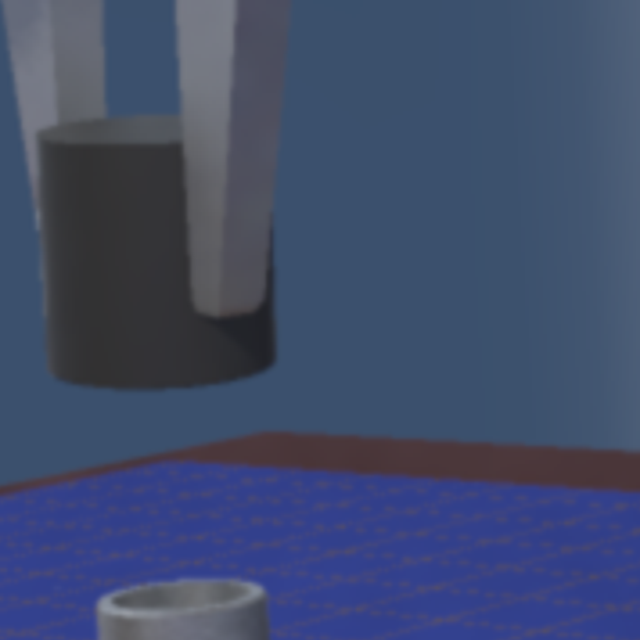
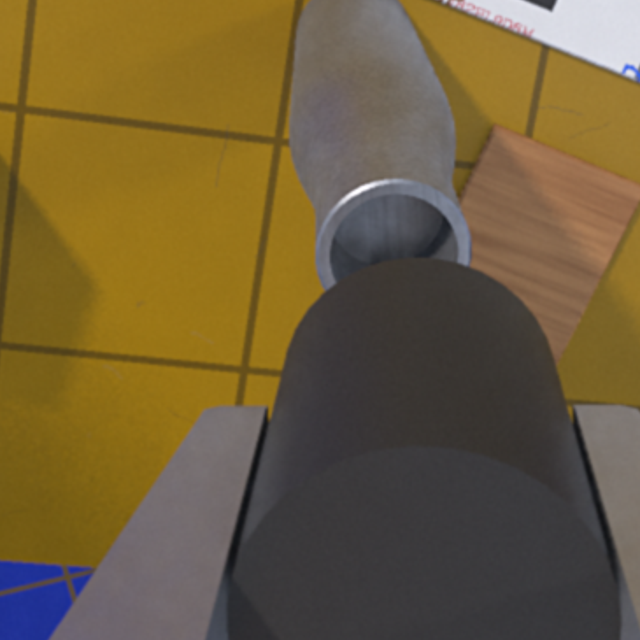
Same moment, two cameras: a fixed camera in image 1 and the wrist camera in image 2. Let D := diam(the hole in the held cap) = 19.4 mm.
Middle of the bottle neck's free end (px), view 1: [181, 595]
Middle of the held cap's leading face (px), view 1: [161, 365]
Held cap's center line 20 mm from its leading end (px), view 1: [153, 172]
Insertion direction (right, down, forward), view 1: [0.08, 0.99, 0.11]
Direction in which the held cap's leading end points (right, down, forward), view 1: [0.05, 0.98, 0.21]
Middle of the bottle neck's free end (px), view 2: [394, 255]
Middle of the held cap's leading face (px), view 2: [419, 385]
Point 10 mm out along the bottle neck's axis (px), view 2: [402, 301]
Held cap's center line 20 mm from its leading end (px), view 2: [422, 567]
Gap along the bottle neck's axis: 24 mm
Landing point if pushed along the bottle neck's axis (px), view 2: [394, 254]
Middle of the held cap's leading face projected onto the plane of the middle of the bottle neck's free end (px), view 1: [180, 595]
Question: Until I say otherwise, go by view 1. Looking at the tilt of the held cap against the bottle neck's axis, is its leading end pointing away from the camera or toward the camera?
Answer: Away
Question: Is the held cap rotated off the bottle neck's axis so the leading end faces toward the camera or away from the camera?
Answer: Away
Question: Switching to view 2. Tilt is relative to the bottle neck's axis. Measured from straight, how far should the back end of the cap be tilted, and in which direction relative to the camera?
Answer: 2.2°, away from the camera
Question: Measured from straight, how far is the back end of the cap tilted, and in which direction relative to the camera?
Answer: 2.2°, toward the camera
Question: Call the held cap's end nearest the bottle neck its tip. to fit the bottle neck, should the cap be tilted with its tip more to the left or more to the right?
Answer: left
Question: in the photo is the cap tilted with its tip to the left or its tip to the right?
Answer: right
